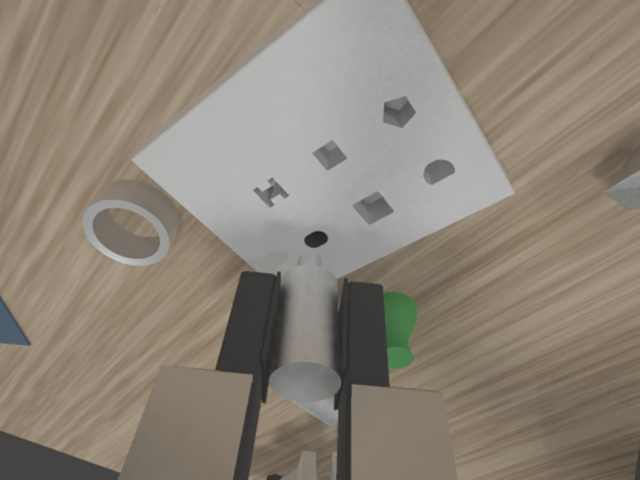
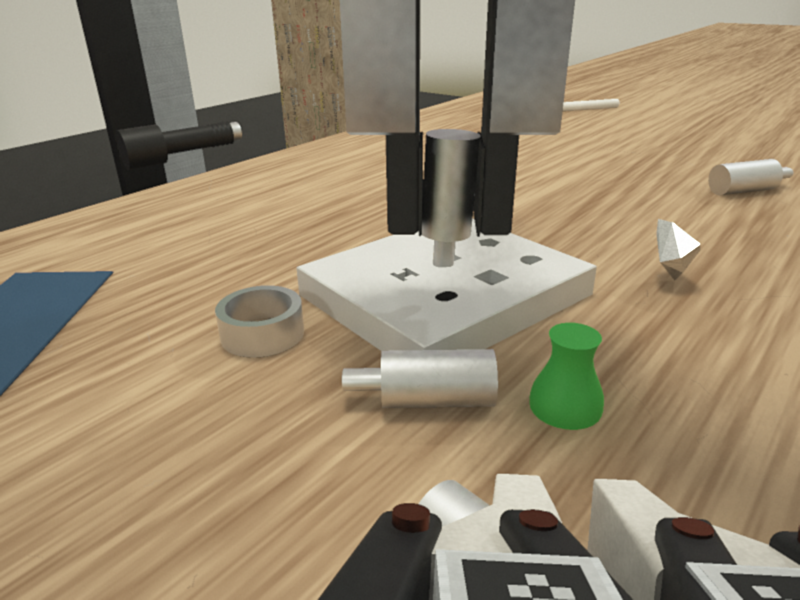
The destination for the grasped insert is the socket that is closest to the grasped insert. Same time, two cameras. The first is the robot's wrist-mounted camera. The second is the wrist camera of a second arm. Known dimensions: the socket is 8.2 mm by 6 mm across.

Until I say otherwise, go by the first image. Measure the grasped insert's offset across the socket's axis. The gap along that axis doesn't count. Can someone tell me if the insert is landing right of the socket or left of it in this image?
It's landing left of it.
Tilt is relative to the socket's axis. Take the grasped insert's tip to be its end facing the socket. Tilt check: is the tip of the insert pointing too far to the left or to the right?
left
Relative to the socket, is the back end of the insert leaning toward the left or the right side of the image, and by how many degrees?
Toward the right side, 3 degrees
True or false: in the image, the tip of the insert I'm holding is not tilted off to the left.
False
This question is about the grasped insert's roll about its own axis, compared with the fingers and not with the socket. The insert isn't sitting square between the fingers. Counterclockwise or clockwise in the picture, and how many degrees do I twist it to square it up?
Clockwise, 17°
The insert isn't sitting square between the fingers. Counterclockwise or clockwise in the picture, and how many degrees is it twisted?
Counterclockwise, 17°
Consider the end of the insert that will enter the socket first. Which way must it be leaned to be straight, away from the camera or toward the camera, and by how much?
Toward the camera, 2°
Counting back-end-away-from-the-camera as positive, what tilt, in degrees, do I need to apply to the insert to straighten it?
2 degrees
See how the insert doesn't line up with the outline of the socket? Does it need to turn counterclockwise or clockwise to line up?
counterclockwise
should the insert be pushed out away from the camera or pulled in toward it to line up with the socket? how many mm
pushed out away from the camera, 1.4 mm
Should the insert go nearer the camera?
No
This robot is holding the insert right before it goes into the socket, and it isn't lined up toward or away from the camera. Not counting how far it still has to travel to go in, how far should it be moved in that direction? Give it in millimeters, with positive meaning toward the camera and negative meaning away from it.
-1.4 mm
